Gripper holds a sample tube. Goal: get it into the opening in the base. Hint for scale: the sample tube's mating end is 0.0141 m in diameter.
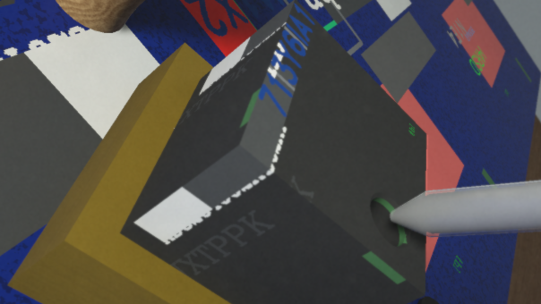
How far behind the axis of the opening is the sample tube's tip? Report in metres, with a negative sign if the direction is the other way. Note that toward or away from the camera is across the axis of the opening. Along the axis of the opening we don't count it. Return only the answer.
0.0007
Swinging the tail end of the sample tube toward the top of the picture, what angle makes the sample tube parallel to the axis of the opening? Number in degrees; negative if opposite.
22
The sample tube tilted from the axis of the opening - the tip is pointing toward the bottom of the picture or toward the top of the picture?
up
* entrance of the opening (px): x=390, y=219
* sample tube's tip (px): x=392, y=216
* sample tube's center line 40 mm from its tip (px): x=517, y=207
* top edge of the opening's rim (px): x=377, y=196
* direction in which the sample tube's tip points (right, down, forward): [-0.89, 0.08, 0.46]
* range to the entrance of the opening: 19.2 cm
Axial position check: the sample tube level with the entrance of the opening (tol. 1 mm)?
yes
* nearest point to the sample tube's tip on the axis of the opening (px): x=392, y=218
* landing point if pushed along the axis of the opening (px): x=390, y=217
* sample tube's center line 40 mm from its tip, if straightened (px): x=501, y=155
